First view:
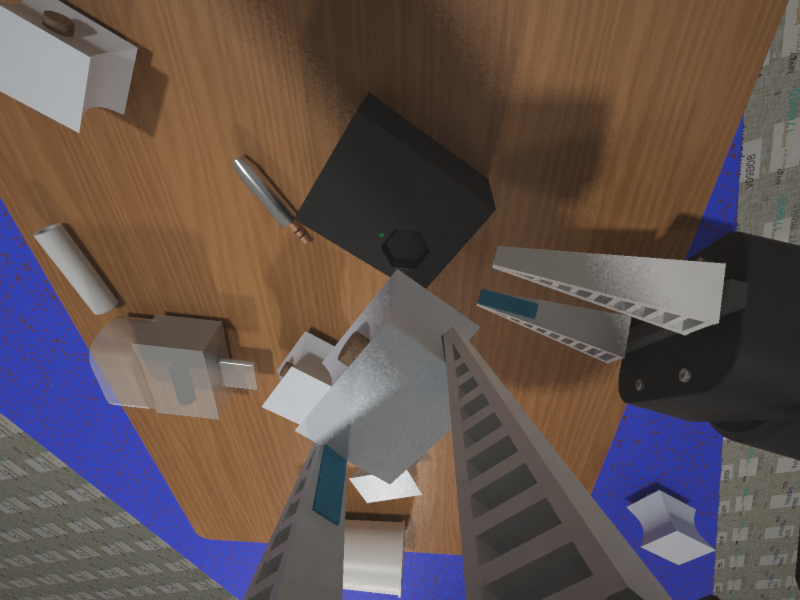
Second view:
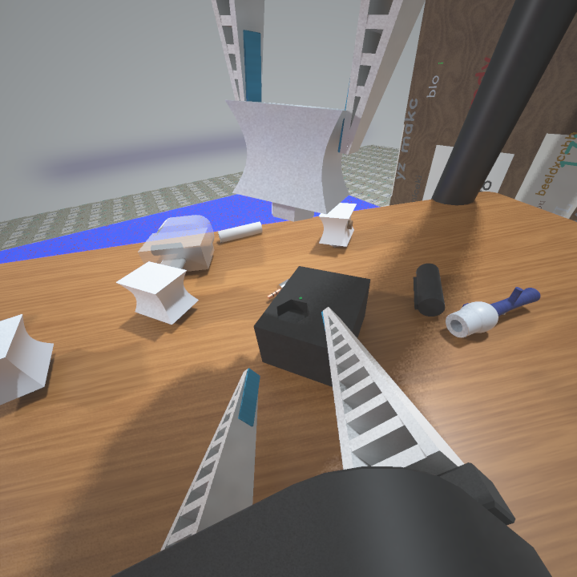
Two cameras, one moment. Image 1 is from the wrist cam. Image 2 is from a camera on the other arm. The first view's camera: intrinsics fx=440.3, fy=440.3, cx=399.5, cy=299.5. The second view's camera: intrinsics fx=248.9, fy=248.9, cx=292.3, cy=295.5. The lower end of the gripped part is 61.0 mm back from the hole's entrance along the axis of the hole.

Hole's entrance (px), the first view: [405, 249]
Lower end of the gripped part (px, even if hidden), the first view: [400, 331]
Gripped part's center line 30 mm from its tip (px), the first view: [391, 391]
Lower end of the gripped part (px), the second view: [292, 213]
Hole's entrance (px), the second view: [292, 310]
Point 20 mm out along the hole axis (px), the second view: [290, 284]
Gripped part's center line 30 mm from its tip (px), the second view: [297, 133]
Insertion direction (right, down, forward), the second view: [0.07, 0.77, 0.64]
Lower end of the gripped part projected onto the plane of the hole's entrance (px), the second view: [299, 312]
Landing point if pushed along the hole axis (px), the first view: [410, 242]
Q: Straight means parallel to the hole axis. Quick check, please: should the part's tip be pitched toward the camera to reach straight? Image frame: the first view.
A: Yes
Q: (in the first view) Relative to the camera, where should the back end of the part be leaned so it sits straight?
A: Away from the camera
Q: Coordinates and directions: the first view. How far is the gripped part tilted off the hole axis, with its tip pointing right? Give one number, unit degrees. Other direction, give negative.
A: 1
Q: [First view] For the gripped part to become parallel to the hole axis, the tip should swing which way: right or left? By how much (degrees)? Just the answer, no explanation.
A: Left, 1 degree
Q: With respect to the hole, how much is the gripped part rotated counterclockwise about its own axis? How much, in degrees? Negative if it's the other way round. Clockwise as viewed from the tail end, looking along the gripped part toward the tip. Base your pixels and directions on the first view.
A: -2
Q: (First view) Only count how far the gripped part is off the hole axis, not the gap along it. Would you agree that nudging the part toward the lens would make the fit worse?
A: Yes
